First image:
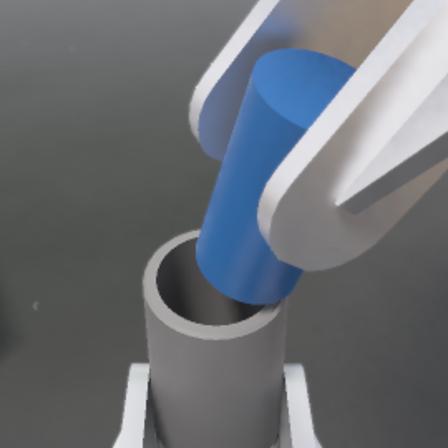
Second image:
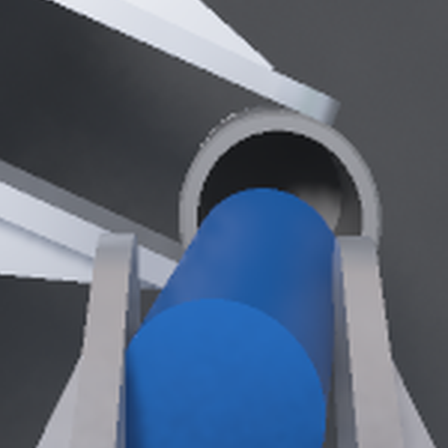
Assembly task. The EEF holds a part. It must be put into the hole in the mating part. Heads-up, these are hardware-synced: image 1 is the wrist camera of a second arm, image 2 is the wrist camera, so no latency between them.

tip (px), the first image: [246, 260]
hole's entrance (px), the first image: [215, 277]
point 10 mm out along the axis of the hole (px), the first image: [214, 218]
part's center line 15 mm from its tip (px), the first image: [284, 173]
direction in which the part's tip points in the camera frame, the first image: [-0.24, 0.78, 0.57]
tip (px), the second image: [266, 264]
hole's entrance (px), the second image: [279, 217]
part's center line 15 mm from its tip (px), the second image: [242, 335]
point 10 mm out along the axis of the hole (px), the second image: [283, 228]
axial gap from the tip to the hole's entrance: 0.27 cm
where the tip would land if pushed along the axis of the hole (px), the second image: [266, 260]
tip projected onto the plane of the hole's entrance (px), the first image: [246, 275]
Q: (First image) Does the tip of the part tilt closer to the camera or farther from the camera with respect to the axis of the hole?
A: farther
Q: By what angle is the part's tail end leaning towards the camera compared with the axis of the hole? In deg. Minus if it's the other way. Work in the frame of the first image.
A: 2
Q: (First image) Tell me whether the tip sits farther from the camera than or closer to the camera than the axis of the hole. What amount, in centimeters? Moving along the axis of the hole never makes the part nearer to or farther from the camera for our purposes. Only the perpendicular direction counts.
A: 0.04 cm farther
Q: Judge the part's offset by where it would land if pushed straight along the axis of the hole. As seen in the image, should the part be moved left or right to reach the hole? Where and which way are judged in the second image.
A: Right
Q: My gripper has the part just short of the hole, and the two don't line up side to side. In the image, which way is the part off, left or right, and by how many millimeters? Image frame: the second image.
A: Left, 1.3 mm
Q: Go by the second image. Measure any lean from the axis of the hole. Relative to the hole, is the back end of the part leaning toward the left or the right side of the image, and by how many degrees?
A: Toward the left side, 8 degrees
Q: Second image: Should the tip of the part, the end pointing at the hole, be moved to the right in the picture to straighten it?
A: No
